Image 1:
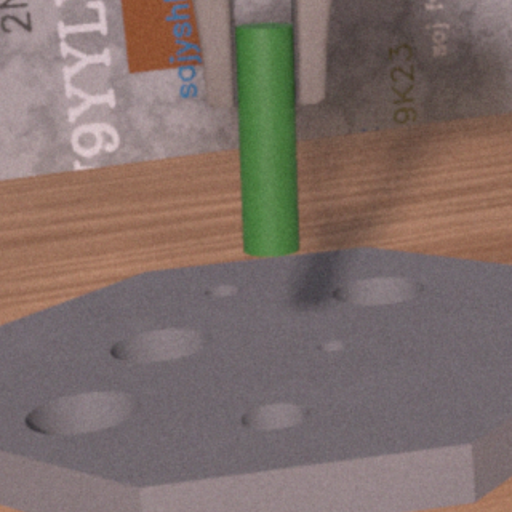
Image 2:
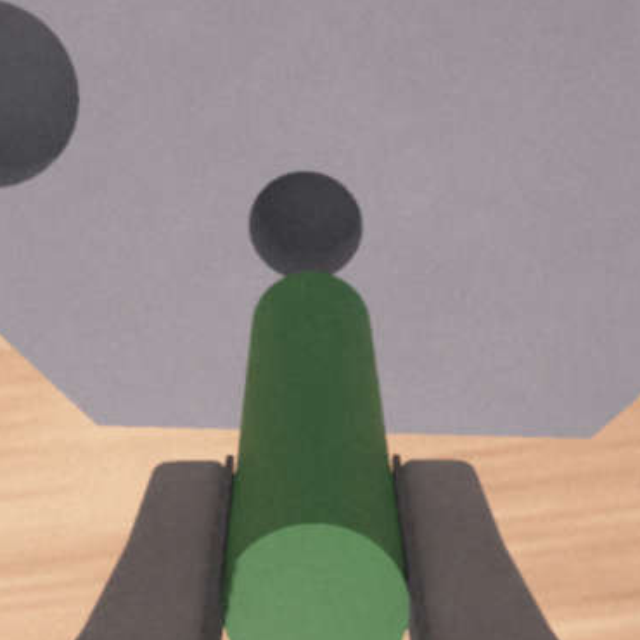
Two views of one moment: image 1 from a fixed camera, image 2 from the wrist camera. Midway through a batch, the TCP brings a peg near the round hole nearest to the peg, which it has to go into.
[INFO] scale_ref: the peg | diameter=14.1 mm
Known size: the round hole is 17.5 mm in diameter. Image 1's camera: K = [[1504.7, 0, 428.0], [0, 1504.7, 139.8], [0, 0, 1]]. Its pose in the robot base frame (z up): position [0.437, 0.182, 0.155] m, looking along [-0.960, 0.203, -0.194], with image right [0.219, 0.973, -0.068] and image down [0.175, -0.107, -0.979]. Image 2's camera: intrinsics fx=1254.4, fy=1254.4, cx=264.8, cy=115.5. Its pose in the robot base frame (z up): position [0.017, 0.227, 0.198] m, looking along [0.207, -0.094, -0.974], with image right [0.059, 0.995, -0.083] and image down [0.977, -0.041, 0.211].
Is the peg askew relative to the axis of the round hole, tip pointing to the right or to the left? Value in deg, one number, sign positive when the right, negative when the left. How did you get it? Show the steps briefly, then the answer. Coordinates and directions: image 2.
Tip at [311, 327]
50 mm back along its center line: [314, 564]
If it were straight, that would be at [280, 563]
The difference has a component of 33.1 px to the right
At about 12.61 px/mm, that's 33.1 / 12.61 = 2.6 mm
Its tail end leans asin(2.6 / 50) = 3° that way, so its tip points to the left
Answer: -3

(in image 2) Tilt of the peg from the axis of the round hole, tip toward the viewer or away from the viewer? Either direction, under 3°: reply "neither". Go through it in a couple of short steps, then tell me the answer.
Tip at [311, 327]
50 mm back along its center line: [314, 564]
If it were straight, that would be at [280, 563]
The difference has a component of 4.7 px toward the viewer
At about 11.29 px/mm, that's 4.7 / 11.29 = 0.4 mm
Its tail end leans asin(0.4 / 50) = 0° that way
Answer: neither

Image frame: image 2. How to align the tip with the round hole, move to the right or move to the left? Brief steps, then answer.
Tip at [311, 327], round hole at [305, 226]
Gap along the axis ≈ 43.3 mm
Pushed straight in, it lands at [324, 220]
Its miss has a component of 18.2 px to the right
Scale that way ≈ 6.58 px/mm
Offset = 18.2 / 6.58 = 2.8 mm
Answer: left

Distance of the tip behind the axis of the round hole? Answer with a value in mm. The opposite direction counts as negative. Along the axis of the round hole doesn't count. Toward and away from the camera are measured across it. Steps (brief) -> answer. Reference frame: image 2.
Image 2: tip at [311, 327], round hole at [305, 226]
Image 1: tip at [271, 249], round hole at [275, 416]
Let g be the gap along the axis, d the offset away from image 2's camera, and s the offset to the right in image 2
s ≈ 2.8 mm
In image 2 it looks 11.7 mm out along the axis: 0.3 g + 0.95 d - 0.02 s = 11.7
In image 1 it looks 40.8 mm out along the axis: 0.93 g - 0.36 d - 0.04 s = 40.8
Solving: g = 43.5 mm, d = -1.4 mm
Answer: -1.4

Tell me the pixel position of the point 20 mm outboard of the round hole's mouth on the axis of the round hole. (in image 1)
[268, 341]

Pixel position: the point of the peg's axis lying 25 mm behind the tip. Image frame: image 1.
[268, 151]

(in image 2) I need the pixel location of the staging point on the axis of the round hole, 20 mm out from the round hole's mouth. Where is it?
[297, 269]

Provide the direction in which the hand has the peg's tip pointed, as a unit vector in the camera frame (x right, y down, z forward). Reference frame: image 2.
[0.03, -0.21, 0.98]

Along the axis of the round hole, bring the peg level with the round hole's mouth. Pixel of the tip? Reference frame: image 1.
[286, 413]

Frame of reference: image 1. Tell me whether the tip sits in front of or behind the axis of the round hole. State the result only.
behind

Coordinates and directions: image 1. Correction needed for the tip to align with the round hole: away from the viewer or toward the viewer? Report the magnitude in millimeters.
1.1 mm toward

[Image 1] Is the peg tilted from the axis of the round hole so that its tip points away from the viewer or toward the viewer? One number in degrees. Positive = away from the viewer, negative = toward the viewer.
0
